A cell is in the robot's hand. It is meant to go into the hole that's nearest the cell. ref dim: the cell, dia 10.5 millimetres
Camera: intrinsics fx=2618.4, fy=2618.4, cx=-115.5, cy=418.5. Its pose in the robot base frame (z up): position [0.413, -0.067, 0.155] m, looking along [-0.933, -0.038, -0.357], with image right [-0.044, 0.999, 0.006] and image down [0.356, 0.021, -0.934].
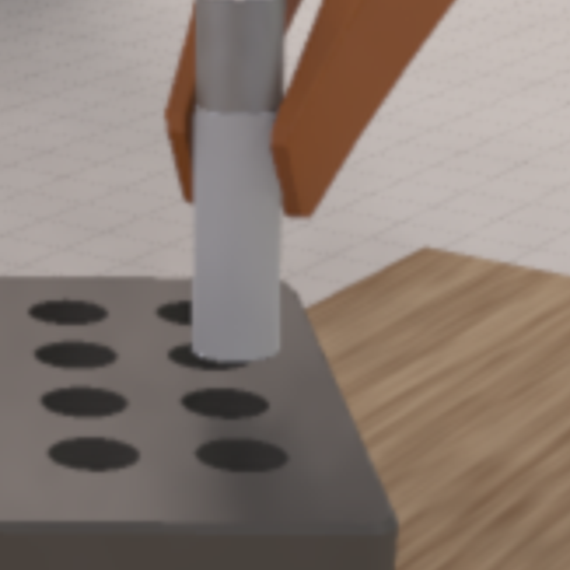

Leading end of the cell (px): (235, 352)
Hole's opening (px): (224, 403)
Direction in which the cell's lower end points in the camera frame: [0.02, 0.96, 0.29]
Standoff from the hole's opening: 6.9 mm
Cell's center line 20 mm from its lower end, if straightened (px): (244, 194)
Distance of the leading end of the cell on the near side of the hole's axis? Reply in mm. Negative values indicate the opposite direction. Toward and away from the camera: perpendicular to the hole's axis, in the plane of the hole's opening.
+0.5
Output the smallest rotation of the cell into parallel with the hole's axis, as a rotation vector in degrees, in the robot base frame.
[-2, 4, 0]
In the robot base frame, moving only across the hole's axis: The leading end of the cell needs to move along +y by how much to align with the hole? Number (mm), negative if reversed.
-0.9
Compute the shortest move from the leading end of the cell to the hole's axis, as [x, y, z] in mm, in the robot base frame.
[-0.6, -0.9, 0.0]
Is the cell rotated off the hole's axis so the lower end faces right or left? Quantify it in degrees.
2° right
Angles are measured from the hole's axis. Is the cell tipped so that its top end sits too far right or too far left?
left
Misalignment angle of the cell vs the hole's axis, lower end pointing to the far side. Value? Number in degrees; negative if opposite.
-4
